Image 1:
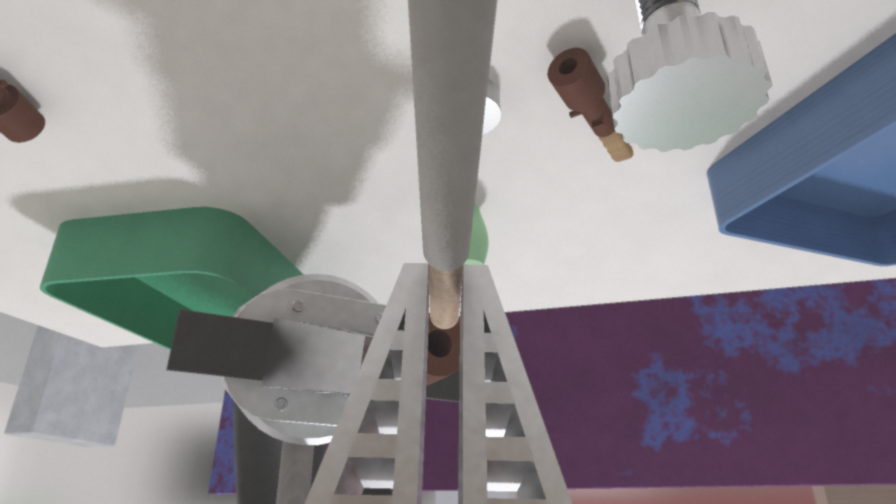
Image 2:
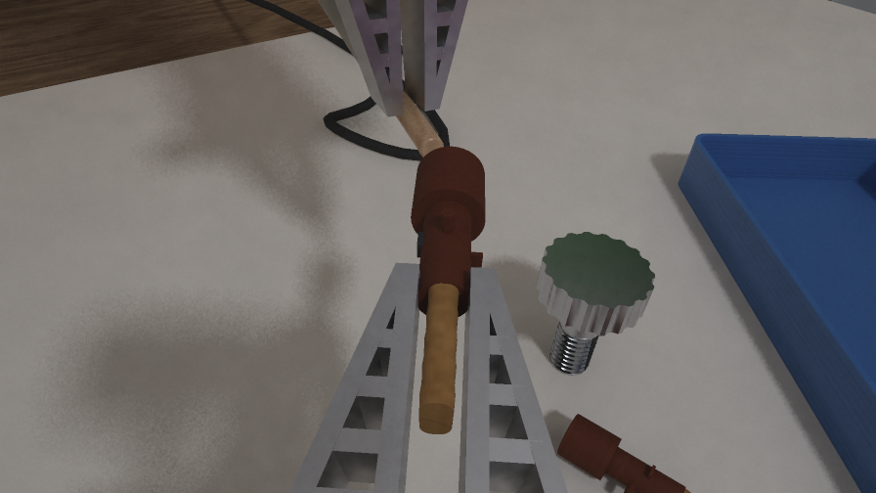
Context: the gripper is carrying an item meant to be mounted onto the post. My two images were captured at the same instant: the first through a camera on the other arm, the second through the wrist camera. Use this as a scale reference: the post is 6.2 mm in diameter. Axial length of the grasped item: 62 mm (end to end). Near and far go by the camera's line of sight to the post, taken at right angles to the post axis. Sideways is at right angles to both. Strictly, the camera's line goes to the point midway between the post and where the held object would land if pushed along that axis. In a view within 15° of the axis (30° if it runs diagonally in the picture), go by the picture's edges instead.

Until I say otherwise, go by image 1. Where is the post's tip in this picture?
[444, 315]

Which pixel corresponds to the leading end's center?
[439, 343]

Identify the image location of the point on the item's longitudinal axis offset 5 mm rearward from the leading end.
[430, 348]

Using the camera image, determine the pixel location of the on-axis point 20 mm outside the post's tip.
[443, 341]

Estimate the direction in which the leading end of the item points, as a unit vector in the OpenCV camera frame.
[0.42, -0.37, -0.83]

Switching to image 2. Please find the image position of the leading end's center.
[450, 174]

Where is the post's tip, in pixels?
[432, 149]

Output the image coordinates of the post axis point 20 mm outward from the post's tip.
[464, 195]

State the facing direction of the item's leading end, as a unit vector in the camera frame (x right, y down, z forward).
[0.05, -0.67, 0.74]

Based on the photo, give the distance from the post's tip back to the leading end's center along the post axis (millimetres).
14 mm

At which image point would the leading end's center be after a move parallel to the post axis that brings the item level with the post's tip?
[428, 143]

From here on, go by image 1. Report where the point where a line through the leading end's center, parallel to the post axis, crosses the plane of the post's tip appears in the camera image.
[439, 324]

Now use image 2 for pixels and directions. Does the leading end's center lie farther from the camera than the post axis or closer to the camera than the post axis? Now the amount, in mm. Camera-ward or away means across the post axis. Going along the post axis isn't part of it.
Closer, 2 mm

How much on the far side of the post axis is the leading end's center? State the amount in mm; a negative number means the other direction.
-2

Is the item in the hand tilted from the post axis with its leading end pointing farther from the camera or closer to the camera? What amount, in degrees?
Farther, 12.8°

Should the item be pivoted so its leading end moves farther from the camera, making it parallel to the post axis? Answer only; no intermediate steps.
No

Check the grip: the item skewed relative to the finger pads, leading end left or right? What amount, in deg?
0.0°

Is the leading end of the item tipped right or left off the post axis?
Right

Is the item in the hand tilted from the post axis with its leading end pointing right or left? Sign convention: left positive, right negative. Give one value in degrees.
-20.8
